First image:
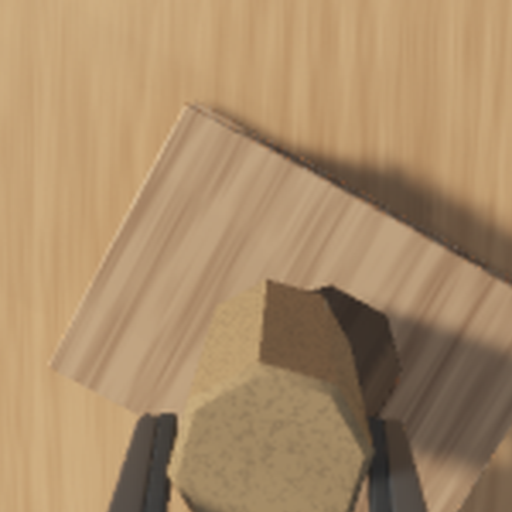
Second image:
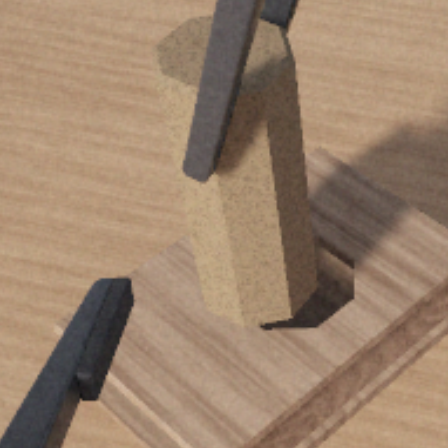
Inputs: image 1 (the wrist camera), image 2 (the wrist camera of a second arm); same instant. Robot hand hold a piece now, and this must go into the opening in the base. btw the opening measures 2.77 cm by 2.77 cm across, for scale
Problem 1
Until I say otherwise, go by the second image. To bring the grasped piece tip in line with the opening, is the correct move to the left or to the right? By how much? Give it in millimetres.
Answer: Right, 7.4 mm

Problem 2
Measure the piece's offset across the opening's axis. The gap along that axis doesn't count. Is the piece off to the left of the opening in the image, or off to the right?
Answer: It's off to the left.

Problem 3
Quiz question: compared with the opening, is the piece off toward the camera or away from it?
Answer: Toward it

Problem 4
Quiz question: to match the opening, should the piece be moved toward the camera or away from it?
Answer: Away from it

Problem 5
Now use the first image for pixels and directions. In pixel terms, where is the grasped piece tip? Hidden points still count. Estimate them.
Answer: (275, 350)

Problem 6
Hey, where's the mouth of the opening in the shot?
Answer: (321, 365)

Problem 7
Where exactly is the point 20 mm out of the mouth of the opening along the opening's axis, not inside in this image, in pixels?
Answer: (324, 395)

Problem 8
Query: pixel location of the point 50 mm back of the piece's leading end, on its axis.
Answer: (271, 437)

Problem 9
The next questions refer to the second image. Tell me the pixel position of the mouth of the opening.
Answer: (292, 281)

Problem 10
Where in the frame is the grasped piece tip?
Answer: (259, 285)

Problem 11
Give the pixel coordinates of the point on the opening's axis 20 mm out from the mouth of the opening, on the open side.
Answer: (284, 218)

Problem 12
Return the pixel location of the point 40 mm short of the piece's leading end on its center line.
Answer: (236, 144)

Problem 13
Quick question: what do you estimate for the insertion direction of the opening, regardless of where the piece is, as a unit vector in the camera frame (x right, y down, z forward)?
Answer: [-0.01, 0.69, 0.72]

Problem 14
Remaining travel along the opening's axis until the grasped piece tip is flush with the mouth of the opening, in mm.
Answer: 6.6 mm

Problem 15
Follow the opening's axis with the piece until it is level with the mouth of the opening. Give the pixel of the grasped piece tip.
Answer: (262, 304)

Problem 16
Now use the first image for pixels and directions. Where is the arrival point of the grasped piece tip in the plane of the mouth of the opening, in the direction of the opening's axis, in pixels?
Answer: (275, 342)
